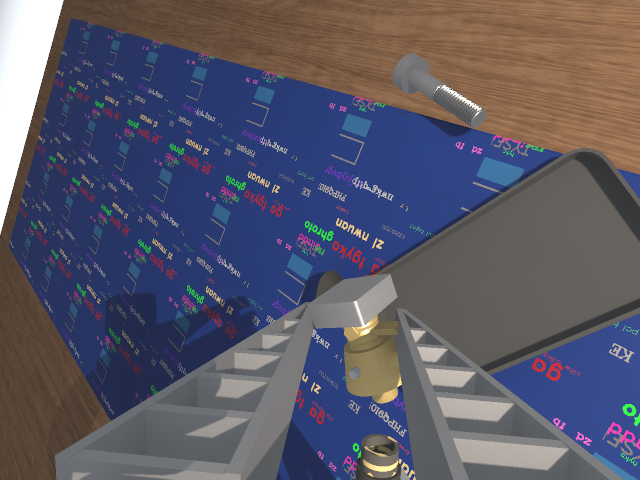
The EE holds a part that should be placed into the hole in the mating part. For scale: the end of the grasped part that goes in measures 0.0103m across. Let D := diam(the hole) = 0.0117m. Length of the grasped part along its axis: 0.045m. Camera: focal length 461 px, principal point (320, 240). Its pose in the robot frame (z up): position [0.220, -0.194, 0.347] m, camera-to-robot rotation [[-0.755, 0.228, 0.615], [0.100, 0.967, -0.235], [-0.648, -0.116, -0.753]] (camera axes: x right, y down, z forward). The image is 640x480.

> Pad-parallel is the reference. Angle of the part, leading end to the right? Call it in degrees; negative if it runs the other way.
22

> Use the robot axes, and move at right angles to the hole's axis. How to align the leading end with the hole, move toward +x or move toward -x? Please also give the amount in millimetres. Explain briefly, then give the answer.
Move to the right ≈ -0.7 mm, along [-0.83, 0.21, -0.52]
Move away from the viewer ≈ 3.4 mm, along [0.43, -0.36, -0.83]
x: -0.7 × -0.83 + 3.4 × 0.43 = 2.0 mm
=> +x, 2.0 mm

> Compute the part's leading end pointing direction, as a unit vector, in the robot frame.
[0.06, 0.90, -0.43]

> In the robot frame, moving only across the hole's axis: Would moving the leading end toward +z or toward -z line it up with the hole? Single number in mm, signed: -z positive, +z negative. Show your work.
Move to the right ≈ -0.7 mm, along [-0.83, 0.21, -0.52]
Move away from the viewer ≈ 3.4 mm, along [0.43, -0.36, -0.83]
z: -0.7 × -0.52 + 3.4 × -0.83 = -2.5 mm
=> 2.5

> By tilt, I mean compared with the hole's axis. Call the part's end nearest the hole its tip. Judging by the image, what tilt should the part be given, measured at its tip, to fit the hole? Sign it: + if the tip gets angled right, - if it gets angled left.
-21°

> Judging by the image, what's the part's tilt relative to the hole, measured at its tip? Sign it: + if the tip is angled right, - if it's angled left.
21°

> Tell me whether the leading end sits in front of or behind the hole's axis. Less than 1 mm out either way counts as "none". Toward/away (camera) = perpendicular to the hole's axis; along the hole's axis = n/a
in front

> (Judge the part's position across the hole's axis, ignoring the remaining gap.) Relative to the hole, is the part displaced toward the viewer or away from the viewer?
Toward the viewer

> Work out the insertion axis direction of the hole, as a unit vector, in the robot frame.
[0.36, 0.91, -0.21]

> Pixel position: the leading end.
(385, 396)

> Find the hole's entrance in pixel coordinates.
(380, 444)

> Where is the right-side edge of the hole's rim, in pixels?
(394, 446)

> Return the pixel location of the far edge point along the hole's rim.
(380, 436)

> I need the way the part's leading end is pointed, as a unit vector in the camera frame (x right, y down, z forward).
[0.33, 0.93, 0.14]

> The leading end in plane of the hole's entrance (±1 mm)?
no

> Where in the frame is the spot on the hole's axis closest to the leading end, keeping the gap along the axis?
(384, 391)

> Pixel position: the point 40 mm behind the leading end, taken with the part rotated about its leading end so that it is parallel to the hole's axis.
(393, 296)
